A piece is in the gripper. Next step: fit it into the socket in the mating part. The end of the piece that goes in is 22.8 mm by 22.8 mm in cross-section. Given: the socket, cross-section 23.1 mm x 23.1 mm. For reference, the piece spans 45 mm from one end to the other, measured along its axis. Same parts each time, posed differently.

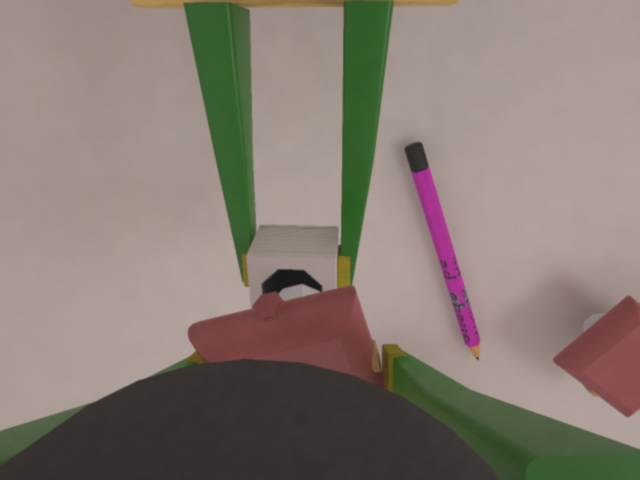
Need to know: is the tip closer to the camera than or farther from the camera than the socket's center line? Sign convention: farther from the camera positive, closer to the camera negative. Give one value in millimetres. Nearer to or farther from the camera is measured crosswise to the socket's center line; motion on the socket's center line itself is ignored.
-1.0
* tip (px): (299, 302)
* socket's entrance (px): (292, 295)
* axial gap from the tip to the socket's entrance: 5.6 mm

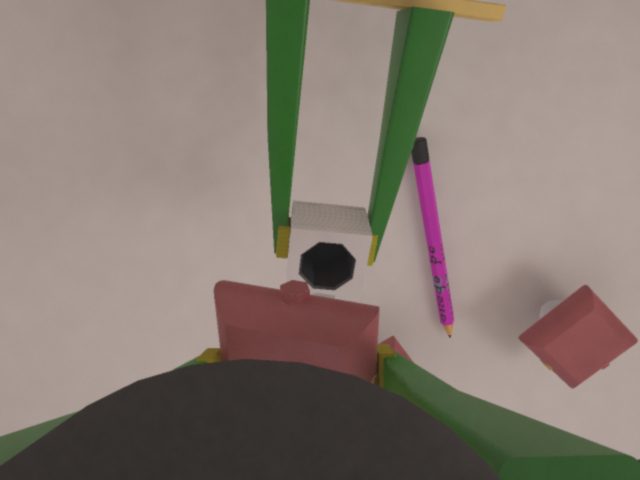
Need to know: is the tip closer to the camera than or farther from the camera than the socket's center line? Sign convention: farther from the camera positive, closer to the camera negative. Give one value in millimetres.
4.1
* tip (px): (327, 313)
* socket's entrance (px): (327, 266)
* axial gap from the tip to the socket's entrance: 28.5 mm

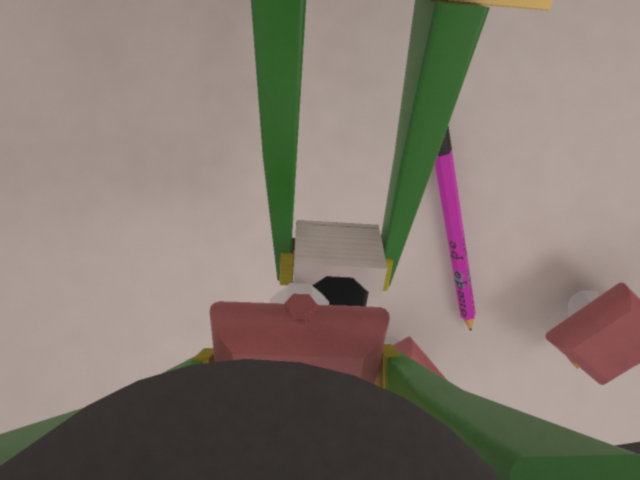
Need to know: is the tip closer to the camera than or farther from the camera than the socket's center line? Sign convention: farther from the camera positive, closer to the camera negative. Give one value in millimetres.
-1.4
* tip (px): (299, 300)
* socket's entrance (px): (336, 300)
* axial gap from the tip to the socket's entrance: 1.2 mm

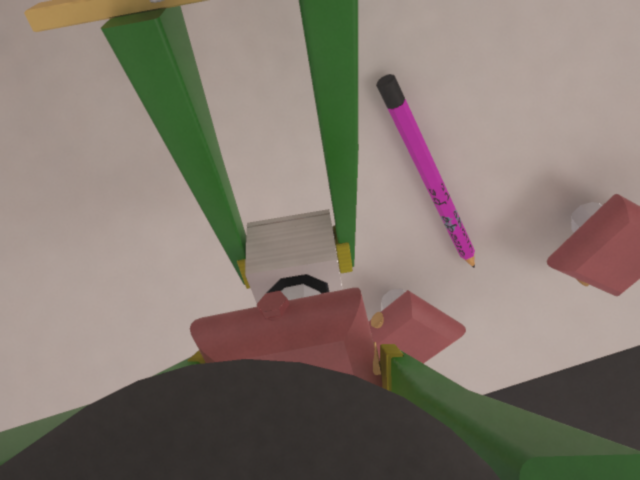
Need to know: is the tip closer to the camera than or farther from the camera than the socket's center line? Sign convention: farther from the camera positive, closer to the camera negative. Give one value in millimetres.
0.0
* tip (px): (299, 302)
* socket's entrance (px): (299, 295)
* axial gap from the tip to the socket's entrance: 3.7 mm

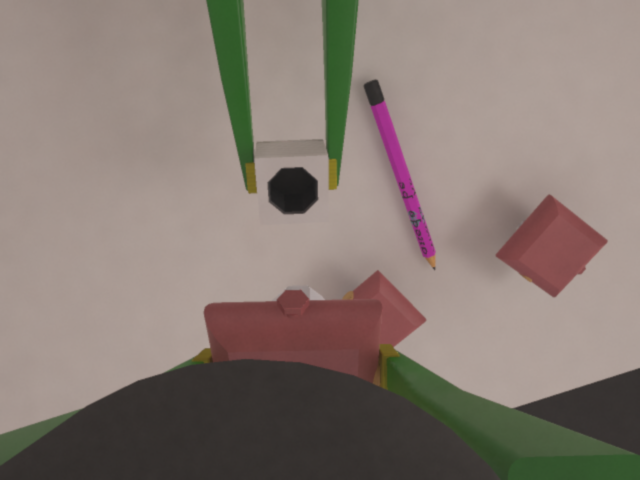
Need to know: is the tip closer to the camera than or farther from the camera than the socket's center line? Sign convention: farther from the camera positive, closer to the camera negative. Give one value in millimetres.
22.5
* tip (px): (298, 302)
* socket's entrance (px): (293, 191)
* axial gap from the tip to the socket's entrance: 64.6 mm

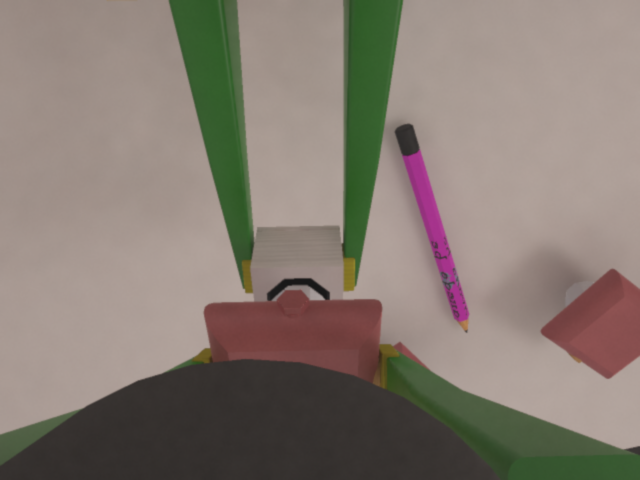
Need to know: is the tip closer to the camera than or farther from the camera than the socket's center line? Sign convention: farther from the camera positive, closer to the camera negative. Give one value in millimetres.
0.0
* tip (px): (298, 302)
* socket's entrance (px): (298, 302)
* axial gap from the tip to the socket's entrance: 0.1 mm

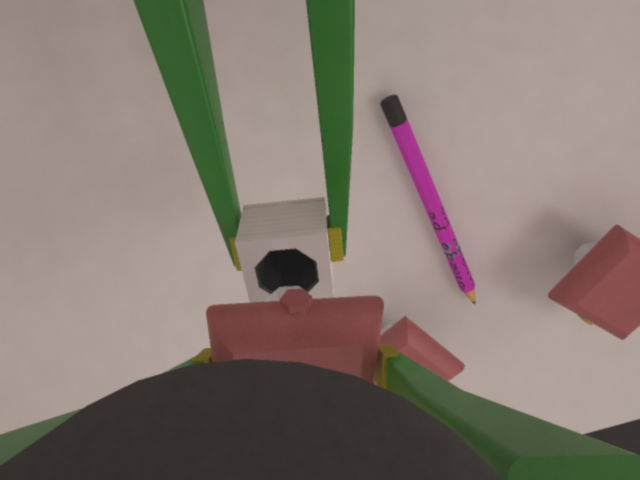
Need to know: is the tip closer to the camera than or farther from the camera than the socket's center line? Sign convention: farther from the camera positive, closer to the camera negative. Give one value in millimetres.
8.6
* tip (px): (289, 304)
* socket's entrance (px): (287, 274)
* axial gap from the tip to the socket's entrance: 8.0 mm

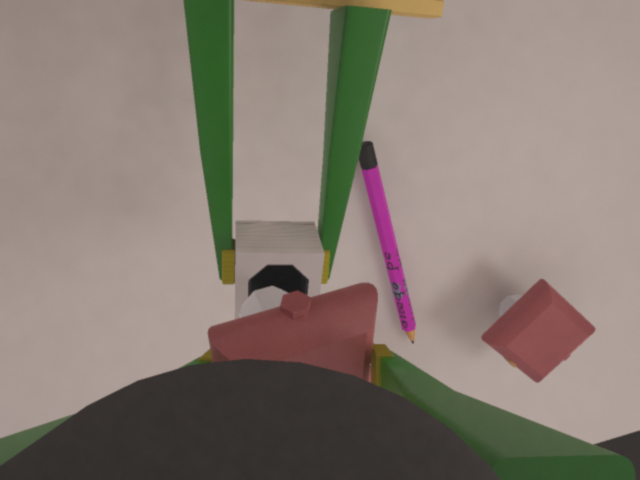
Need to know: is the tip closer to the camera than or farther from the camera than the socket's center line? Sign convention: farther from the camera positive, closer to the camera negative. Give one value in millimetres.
-0.8
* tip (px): (264, 305)
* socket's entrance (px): (278, 290)
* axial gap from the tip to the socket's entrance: 10.5 mm
